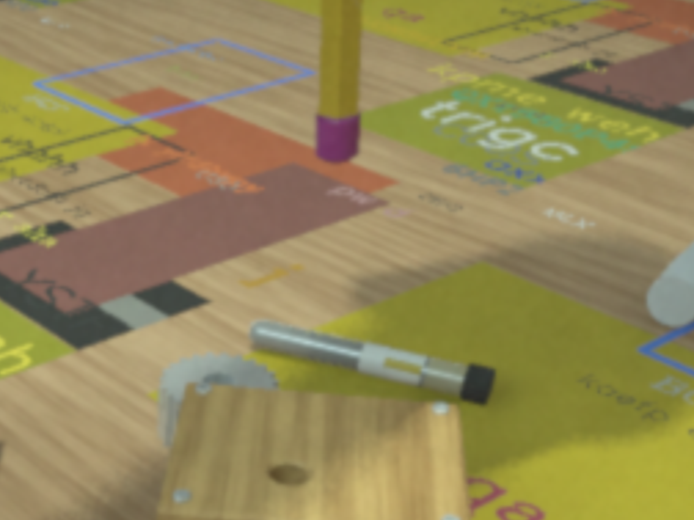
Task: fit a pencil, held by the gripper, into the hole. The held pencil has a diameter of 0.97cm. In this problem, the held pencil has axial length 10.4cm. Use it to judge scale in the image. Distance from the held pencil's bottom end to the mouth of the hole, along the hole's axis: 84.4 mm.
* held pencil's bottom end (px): (336, 156)
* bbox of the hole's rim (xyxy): [269, 461, 309, 483]
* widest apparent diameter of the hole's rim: 40 px
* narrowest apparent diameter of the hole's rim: 22 px
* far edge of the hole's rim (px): (290, 461)
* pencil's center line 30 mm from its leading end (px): (341, 19)
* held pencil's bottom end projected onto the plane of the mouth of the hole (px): (301, 472)
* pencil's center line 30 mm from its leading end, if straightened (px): (352, 17)
